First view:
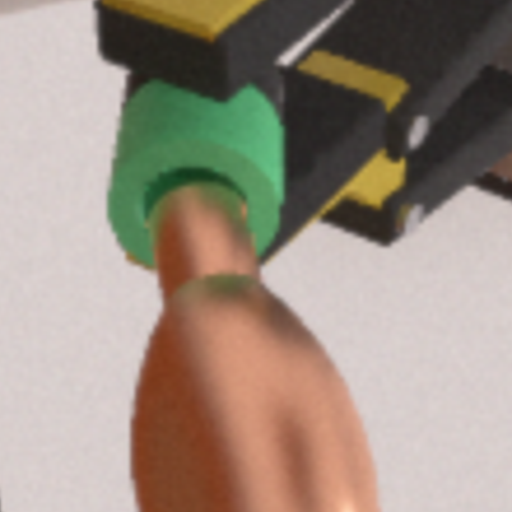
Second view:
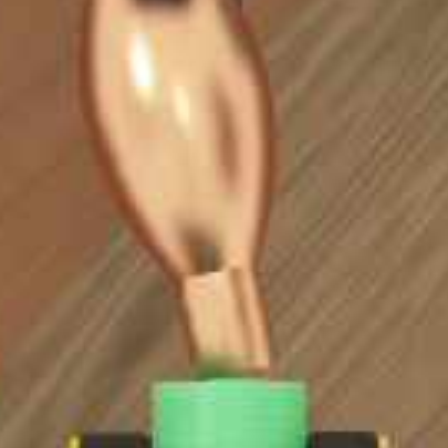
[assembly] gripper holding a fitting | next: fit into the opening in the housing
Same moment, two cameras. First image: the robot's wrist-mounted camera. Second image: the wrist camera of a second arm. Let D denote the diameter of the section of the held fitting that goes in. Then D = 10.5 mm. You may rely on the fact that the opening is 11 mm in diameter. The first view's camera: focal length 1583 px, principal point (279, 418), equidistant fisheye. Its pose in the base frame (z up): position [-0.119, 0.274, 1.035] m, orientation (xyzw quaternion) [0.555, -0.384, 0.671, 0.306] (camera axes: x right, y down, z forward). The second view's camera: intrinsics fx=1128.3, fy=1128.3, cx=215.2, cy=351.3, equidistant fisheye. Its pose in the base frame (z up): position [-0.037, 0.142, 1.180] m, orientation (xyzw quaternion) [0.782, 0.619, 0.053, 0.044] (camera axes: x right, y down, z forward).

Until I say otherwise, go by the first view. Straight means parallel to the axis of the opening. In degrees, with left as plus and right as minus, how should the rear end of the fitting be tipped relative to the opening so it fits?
+13°

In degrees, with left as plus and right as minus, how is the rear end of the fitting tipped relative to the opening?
-13°

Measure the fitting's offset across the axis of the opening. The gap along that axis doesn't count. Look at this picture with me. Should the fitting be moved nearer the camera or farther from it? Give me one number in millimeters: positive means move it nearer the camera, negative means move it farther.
-1.0 mm

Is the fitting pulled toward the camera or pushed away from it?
pulled

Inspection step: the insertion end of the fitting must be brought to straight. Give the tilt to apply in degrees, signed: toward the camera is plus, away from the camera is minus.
-11°

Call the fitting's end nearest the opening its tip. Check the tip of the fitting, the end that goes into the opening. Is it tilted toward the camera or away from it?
Toward the camera
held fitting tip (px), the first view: (195, 214)
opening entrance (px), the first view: (192, 210)
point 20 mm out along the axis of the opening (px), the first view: (181, 338)
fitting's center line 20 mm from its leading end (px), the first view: (229, 369)
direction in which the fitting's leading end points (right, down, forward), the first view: [-0.20, -0.83, 0.52]
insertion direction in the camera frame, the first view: [0.01, -0.72, 0.70]
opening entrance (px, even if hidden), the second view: (228, 383)
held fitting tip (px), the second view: (236, 368)
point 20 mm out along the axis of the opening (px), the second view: (227, 221)
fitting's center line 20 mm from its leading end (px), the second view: (200, 206)
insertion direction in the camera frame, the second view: [0.00, 1.00, -0.07]
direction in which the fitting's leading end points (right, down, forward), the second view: [0.21, 0.97, 0.14]
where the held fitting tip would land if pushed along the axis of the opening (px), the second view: (236, 383)
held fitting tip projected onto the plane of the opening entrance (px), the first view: (196, 203)

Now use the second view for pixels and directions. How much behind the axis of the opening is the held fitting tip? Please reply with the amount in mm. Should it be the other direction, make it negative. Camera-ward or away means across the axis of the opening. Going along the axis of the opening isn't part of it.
-0.5

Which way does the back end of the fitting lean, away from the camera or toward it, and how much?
Toward the camera, 12 degrees.

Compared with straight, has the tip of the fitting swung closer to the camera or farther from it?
farther
